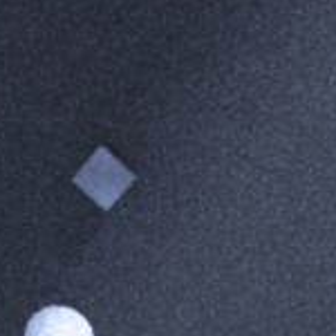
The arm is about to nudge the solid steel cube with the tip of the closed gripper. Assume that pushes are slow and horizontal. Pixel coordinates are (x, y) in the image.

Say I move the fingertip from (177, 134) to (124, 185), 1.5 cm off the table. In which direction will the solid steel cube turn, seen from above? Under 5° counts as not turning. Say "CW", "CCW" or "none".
CW
